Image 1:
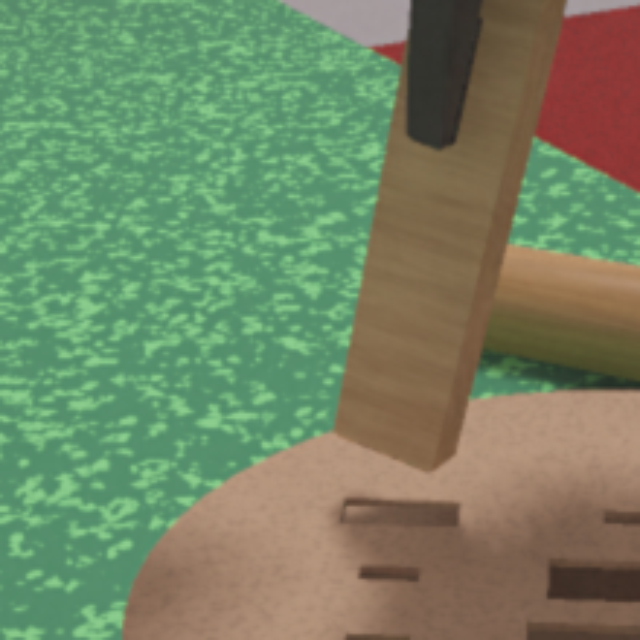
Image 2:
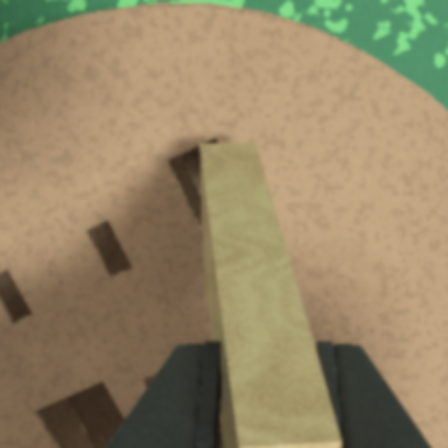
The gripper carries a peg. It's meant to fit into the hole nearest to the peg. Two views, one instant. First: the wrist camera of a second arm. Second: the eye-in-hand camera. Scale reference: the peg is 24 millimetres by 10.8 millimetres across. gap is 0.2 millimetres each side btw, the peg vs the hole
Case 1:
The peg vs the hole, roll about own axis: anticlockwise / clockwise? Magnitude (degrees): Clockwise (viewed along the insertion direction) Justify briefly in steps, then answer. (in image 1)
Across its tip, its midline runs from [348, 429] to [439, 466]
Matched to the hole, that would run from [341, 438] to [444, 457]
So it's rolled about 24° clockwise
Final answer: Clockwise, 24 degrees
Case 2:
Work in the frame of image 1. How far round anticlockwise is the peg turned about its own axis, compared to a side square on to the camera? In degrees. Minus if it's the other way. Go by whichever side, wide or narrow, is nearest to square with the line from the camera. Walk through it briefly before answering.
Across its tip, its midline runs from [348, 429] to [439, 466]
Square to the camera, that would run from [341, 437] to [444, 457]
So it's rolled about 24° clockwise
Final answer: -24
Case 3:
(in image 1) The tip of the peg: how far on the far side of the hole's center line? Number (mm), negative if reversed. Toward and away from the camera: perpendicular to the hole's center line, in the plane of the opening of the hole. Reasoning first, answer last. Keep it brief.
Image 1: tip at [393, 447], hole at [400, 512]
Image 2: tip at [228, 197], hole at [215, 200]
Let g be the gap along the axis, d the offset away from image 1's camera, and s the offset to the right in image 1
s ≈ -1.7 mm
In image 1 it looks 13.3 mm out along the axis: 0.88 g + 0.47 d = 13.3
In image 2 it looks 2.4 mm across the axis (right is positive): 0.8 d + 0.6 s = 2.4
Solving: g = 12.8 mm, d = 4.3 mm
Final answer: 4.3
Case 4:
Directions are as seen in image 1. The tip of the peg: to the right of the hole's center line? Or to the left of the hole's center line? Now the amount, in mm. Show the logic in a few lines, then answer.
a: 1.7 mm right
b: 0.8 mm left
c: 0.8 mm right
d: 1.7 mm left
Tip at [393, 447], hole at [400, 512]
Gap along the axis ≈ 12.8 mm
Pushed straight in, it lands at [392, 502]
Its miss has a component of 8.1 px to the left
Scale that way ≈ 4.68 px/mm
Offset = 8.1 / 4.68 = 1.7 mm
Final answer: d
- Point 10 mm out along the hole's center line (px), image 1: [401, 469]
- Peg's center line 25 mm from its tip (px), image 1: [417, 334]
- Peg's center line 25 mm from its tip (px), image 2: [237, 252]
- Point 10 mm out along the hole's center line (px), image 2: [214, 211]
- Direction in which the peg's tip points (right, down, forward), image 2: [-0.11, -0.57, 0.81]
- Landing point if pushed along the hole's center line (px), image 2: [229, 184]
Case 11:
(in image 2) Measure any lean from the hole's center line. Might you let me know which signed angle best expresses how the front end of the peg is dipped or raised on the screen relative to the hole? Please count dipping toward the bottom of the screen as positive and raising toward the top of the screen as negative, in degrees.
-9°
